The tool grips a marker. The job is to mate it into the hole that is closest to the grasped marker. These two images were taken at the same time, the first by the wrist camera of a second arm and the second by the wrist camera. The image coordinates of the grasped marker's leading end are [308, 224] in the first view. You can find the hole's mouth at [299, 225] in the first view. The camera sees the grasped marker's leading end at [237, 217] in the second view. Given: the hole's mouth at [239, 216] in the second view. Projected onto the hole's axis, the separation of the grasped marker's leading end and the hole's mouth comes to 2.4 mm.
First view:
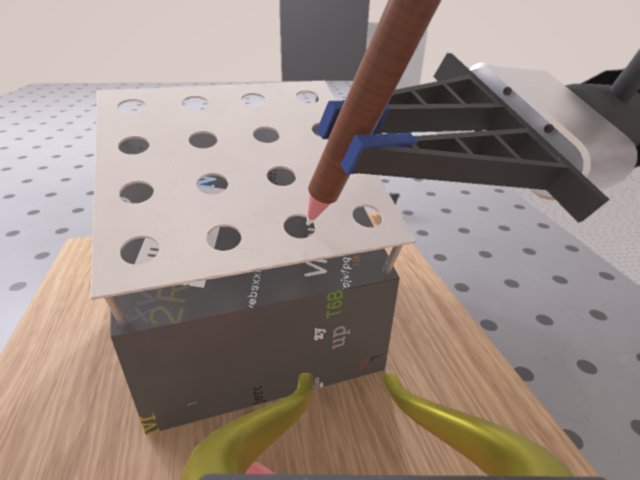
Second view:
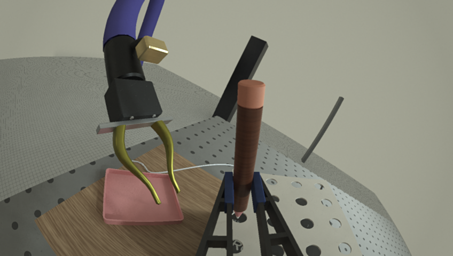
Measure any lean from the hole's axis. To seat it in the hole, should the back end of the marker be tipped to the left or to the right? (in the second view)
right
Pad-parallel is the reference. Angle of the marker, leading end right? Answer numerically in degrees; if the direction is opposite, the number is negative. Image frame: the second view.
0
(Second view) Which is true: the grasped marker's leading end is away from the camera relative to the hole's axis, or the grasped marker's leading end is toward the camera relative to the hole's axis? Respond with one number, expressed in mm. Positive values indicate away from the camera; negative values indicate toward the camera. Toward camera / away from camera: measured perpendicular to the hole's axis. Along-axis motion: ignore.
-4.0
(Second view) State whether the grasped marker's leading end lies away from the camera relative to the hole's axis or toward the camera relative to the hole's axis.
toward
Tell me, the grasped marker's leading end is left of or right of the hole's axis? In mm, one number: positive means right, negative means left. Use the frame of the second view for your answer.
-1.6
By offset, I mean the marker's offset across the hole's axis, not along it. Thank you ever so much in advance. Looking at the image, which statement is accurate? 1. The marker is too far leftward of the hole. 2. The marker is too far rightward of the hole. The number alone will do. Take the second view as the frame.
1
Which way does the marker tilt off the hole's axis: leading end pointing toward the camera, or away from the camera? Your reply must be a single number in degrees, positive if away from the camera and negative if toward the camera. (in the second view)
12
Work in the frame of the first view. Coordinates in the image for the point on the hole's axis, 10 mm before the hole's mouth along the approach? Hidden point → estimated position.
[301, 213]
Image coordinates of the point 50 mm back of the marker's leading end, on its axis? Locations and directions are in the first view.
[342, 151]
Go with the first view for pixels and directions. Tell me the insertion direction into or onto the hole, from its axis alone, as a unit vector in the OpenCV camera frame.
[-0.13, 0.62, 0.77]
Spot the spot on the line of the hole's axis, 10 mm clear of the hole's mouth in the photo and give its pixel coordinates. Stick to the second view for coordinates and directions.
[240, 211]
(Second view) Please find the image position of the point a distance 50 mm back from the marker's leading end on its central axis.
[241, 189]
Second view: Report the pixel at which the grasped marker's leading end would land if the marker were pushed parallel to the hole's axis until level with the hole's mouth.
[237, 219]
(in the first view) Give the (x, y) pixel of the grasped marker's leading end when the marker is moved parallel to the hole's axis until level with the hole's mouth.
[307, 227]
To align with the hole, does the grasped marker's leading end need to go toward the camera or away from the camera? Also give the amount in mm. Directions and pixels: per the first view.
away, 0.1 mm
